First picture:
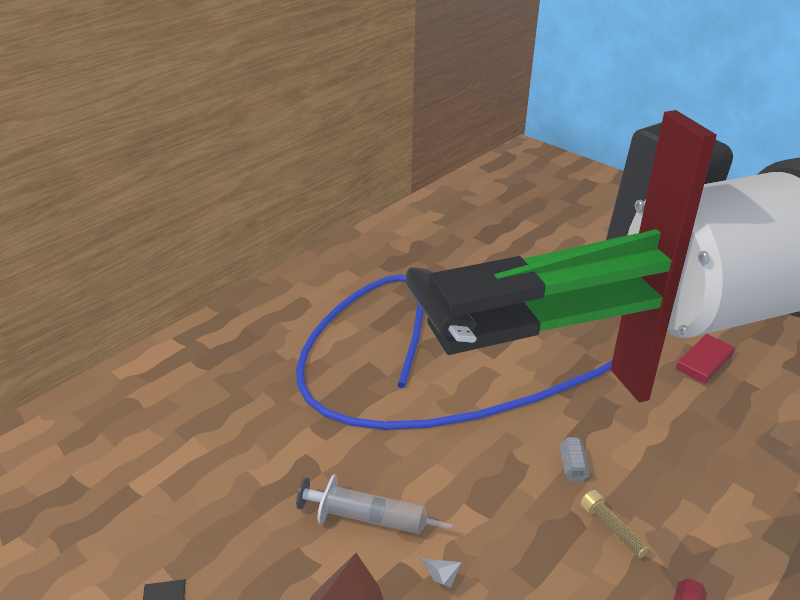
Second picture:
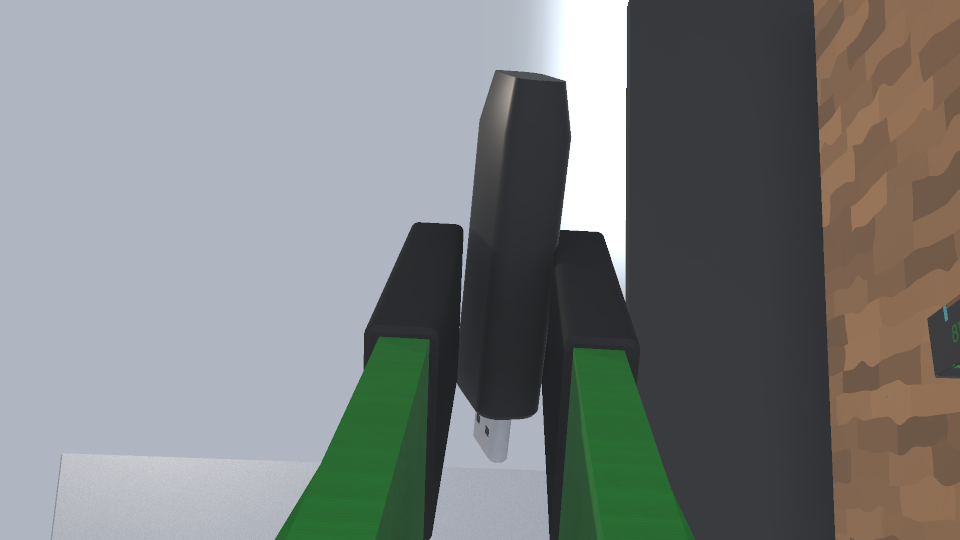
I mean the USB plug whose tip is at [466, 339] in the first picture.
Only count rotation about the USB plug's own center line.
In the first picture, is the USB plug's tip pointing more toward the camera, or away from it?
Toward
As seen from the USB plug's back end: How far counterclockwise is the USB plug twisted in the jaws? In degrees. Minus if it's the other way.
20
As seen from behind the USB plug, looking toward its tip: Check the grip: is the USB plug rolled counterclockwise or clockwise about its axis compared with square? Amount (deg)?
Counterclockwise, 20°
